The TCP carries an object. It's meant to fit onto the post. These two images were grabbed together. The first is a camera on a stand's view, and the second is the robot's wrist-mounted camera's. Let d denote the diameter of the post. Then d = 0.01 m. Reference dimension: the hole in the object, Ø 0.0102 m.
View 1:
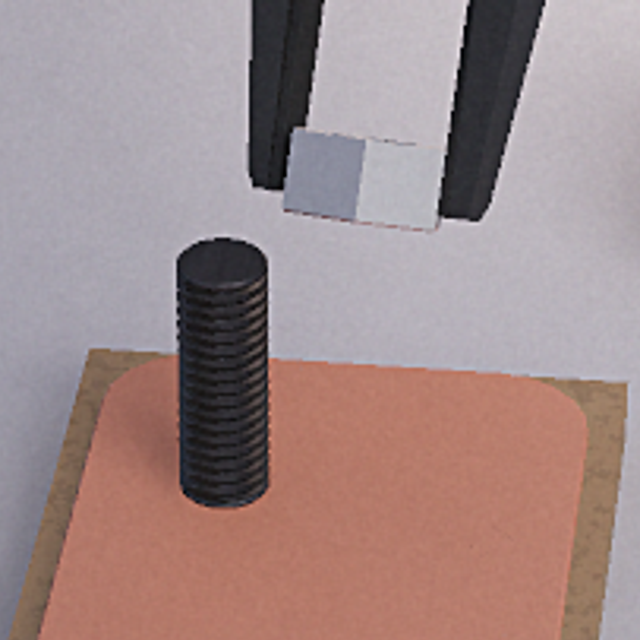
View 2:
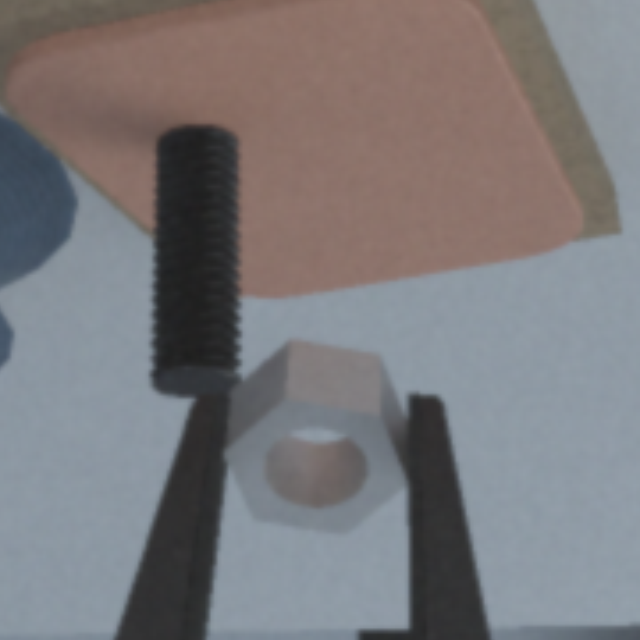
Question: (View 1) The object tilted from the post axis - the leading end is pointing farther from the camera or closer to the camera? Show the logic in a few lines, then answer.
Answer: If it were straight, the object would be seen about 59° from end-on
It's seen about 88° from end-on
Its tail end leans 88 - 59 = 29° farther from the camera, so its leading end points closer to the camera
So: closer

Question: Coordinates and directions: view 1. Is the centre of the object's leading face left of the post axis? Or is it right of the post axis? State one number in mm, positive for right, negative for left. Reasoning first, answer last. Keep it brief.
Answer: Leading end at (360,221), post at (222,260)
Gap along the axis ≈ 4.6 mm
Pushed straight on, it lands at (360,258)
Its miss has a component of 138.5 px right
Scale that way ≈ 9.55 px/mm
Offset = 138.5 / 9.55 = 14.5 mm
So: +14.5

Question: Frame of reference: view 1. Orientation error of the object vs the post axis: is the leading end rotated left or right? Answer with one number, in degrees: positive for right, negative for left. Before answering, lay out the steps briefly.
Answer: Leading end at (360,221)
10 mm back along its center line: (374,124)
If it were straight, that would be at (361,137)
The difference has a component of 13.9 px right
At about 9.68 px/mm, that's 13.9 / 9.68 = 1.4 mm
Its tail end leans asin(1.4 / 10) = 8° that way, so its leading end points left
So: -8
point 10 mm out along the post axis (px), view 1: (221,177)
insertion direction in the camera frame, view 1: [0.02, 0.79, 0.62]
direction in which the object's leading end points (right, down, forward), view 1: [-0.14, 0.98, 0.16]
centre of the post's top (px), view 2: (195,385)
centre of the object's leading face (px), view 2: (319,404)
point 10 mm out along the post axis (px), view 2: (195,483)
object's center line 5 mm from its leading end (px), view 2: (317,441)
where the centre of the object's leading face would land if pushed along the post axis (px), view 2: (317,359)
